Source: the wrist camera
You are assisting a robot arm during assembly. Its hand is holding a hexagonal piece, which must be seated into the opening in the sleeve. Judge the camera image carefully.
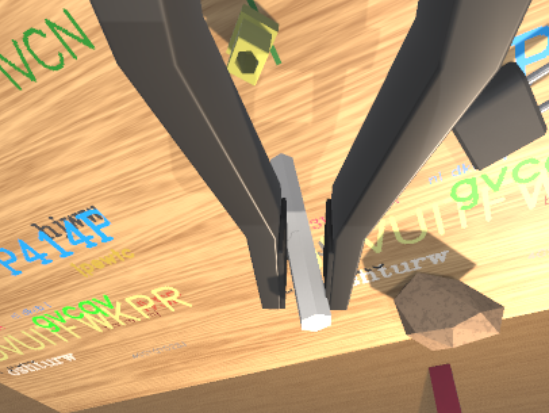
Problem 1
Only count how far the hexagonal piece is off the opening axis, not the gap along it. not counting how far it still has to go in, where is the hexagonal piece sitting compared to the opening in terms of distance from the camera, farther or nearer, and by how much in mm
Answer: farther, 5 mm

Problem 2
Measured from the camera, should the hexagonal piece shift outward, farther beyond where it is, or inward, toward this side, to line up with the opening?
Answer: Inward

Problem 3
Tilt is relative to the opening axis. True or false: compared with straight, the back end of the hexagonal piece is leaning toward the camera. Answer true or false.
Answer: false
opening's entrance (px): [246, 62]
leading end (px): [281, 163]
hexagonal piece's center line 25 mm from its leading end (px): [292, 213]
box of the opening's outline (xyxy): [235, 50, 258, 73]
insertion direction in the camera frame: [0.01, -0.76, 0.65]
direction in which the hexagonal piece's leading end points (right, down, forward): [-0.17, -0.81, 0.57]
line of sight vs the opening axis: 22.8 degrees
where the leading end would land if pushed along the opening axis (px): [288, 85]
